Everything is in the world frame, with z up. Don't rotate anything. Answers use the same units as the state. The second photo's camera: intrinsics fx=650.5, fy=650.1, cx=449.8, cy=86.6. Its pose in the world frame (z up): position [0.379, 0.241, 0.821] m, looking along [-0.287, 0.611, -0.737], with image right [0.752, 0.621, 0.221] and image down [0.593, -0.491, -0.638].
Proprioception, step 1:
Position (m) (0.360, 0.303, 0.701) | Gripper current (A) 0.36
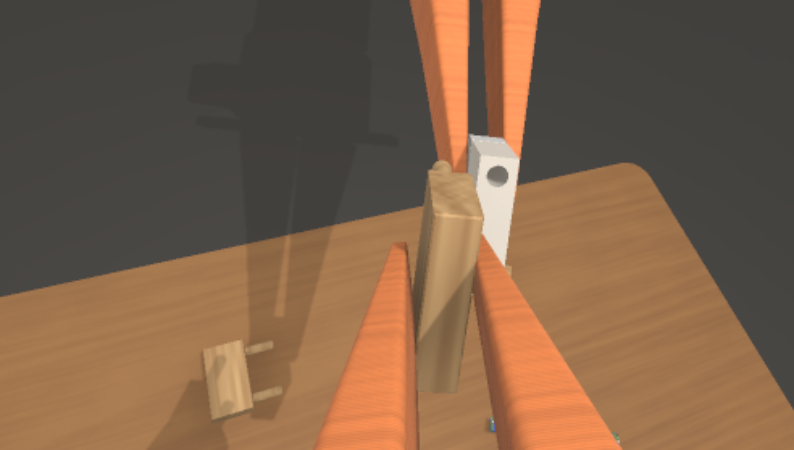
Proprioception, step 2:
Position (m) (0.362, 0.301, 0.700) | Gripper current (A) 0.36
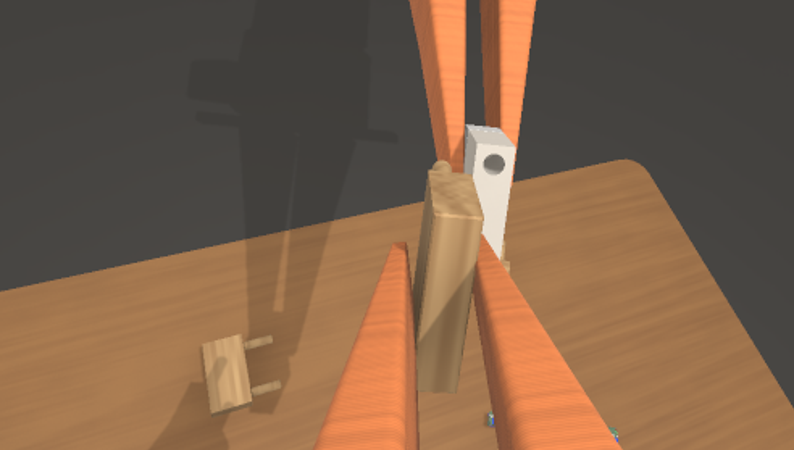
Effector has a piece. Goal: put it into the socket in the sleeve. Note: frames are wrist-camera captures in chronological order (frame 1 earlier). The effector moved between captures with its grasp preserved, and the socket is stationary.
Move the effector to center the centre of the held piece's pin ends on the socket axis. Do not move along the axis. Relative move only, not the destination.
(0.010, 0.008, 0.002)

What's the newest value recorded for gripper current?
0.36 A

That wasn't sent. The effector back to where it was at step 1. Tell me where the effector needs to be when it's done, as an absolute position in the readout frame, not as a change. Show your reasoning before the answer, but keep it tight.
Now at (0.362, 0.301, 0.700)
Move by (-0.002, 0.002, 0.001)
x: 0.362 - 0.002 = 0.360
y: 0.301 + 0.002 = 0.303
z: 0.700 + 0.001 = 0.701
So: (0.360, 0.303, 0.701)

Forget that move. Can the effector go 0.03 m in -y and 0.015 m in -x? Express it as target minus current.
(-0.015, -0.030, 0.000)
